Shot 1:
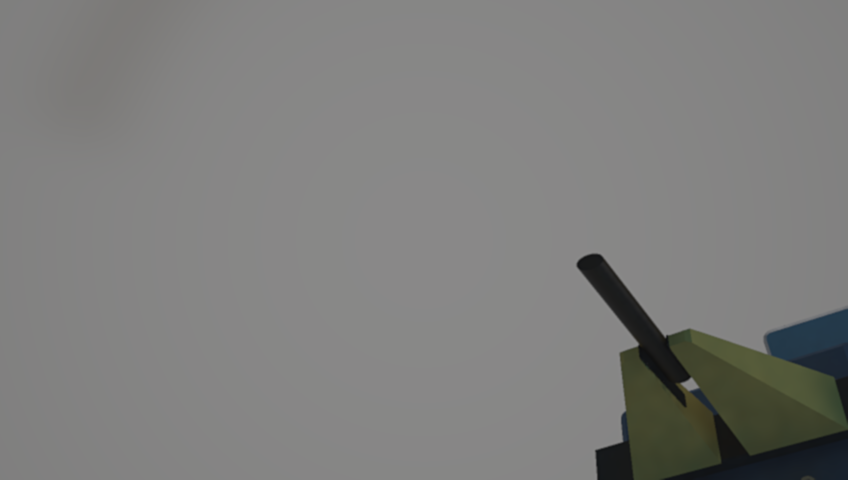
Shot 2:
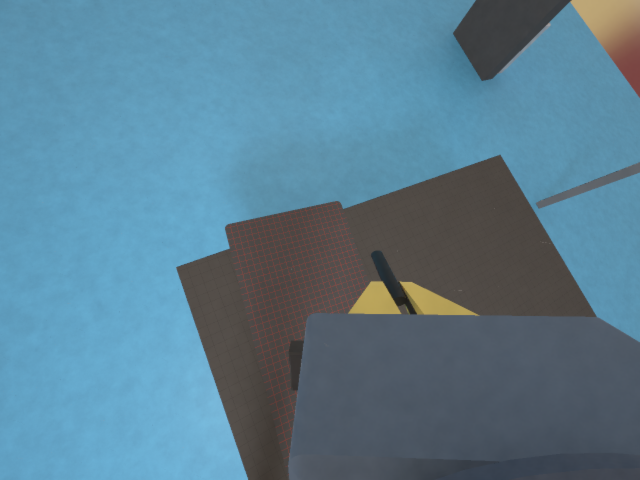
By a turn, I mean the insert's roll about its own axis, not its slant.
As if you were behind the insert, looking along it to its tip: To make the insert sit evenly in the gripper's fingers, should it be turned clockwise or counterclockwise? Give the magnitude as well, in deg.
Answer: 18° clockwise

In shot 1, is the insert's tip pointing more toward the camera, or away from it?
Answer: Toward
